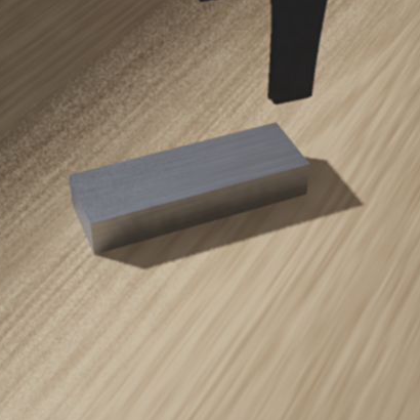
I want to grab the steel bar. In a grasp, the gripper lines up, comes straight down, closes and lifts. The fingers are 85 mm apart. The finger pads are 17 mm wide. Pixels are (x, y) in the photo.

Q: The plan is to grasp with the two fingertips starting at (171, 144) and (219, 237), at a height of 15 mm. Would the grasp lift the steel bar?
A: Yes
